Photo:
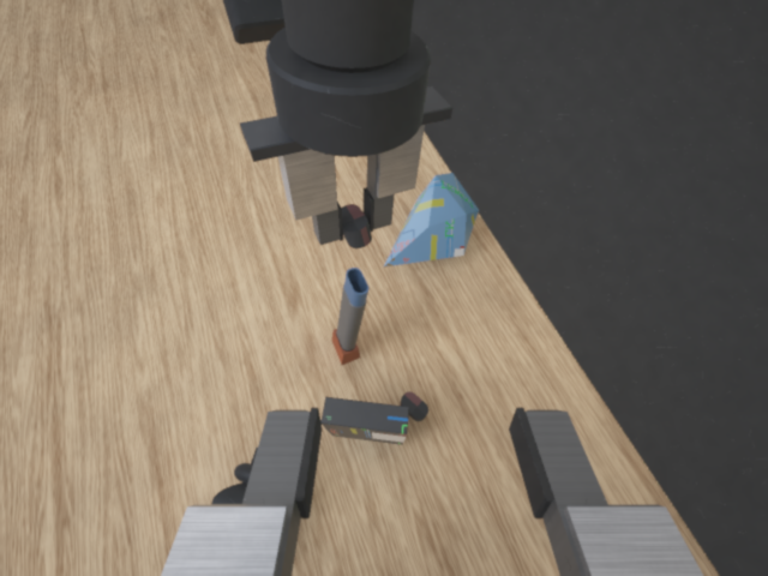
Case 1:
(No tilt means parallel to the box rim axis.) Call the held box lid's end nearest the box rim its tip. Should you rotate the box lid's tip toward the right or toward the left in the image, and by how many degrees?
Toward the left, 19.5°

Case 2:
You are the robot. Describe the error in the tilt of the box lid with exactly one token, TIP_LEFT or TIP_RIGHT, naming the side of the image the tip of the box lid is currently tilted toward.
TIP_RIGHT

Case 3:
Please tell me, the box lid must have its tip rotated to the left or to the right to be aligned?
To the left.

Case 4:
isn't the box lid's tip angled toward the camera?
yes

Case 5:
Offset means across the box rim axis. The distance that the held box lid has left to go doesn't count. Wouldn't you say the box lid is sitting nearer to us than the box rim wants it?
No

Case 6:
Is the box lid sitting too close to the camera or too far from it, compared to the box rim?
Too far

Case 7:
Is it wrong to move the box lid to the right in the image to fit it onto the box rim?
No

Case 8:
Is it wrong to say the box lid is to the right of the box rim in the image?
Yes

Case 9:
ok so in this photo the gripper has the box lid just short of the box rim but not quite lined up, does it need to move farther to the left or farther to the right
farther to the right
